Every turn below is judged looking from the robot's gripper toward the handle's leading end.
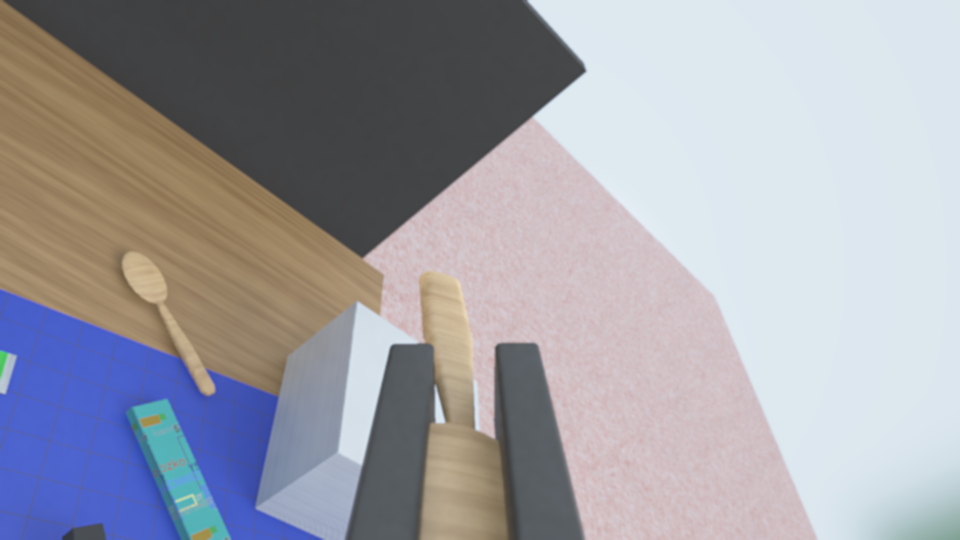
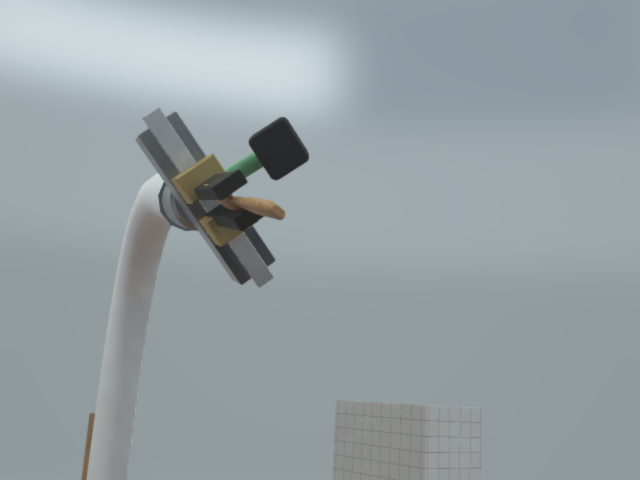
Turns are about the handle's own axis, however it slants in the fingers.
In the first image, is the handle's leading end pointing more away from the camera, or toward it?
Away

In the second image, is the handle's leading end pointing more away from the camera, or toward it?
Toward

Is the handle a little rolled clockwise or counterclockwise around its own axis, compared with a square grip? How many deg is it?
Clockwise, 20°

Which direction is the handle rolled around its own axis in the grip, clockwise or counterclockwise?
Clockwise
